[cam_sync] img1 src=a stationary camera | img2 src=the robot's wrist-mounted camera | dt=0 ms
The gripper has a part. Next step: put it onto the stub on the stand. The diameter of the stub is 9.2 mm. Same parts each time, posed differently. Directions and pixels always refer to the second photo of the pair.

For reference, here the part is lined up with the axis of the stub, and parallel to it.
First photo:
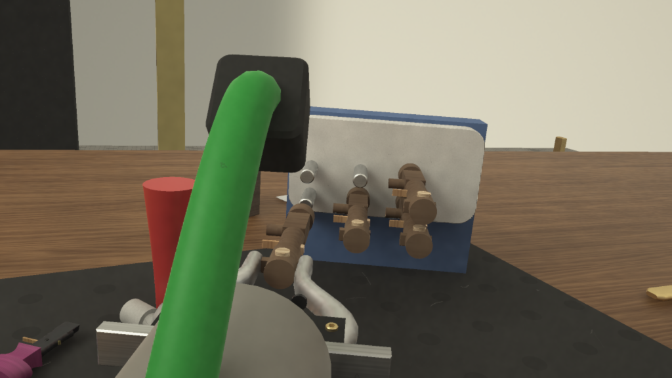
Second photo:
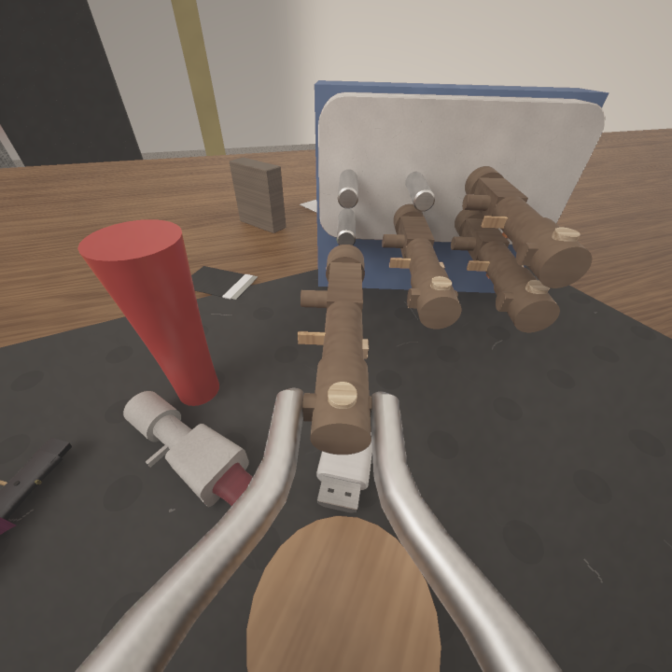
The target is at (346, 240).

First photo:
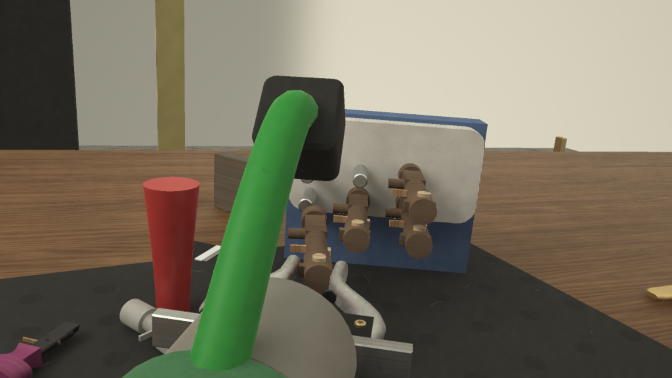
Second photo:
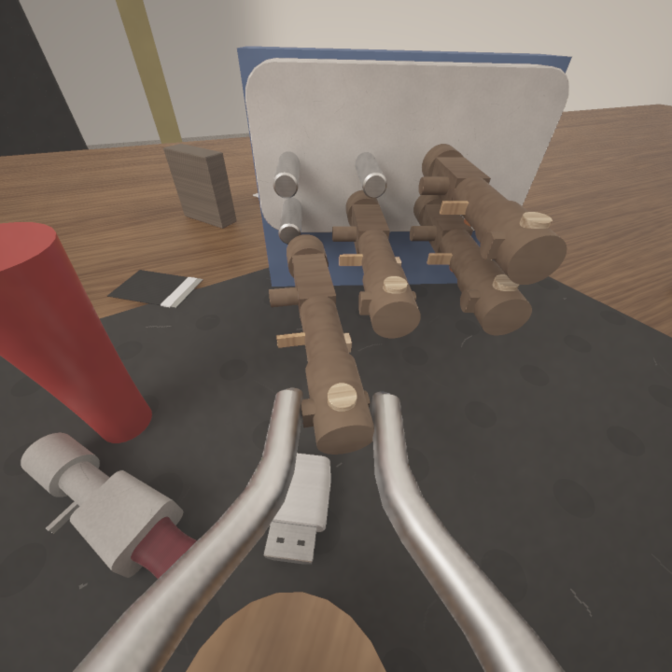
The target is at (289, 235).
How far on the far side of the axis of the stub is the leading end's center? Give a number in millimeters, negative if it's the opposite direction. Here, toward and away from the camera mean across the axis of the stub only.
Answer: 4.8
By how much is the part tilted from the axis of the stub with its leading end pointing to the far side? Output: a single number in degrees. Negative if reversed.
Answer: -1.2
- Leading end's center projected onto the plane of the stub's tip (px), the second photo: (305, 247)
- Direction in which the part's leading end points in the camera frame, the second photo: [-0.18, -0.71, 0.68]

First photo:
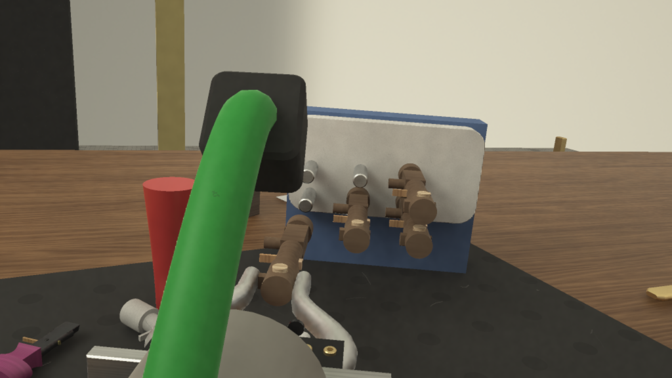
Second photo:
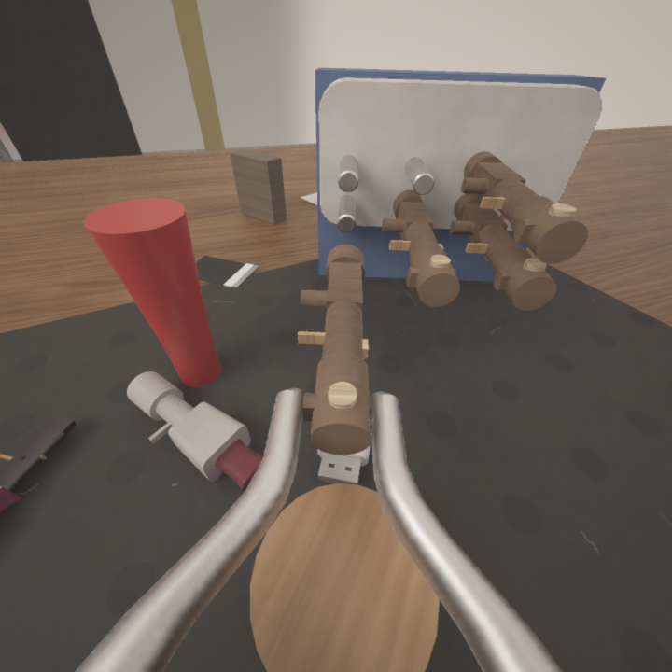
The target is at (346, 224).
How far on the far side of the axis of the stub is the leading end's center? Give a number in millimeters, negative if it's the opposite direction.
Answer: 4.8
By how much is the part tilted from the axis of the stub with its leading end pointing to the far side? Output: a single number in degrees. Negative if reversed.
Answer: 0.0
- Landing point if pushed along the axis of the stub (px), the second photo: (346, 234)
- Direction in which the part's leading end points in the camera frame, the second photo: [0.04, -0.67, 0.74]
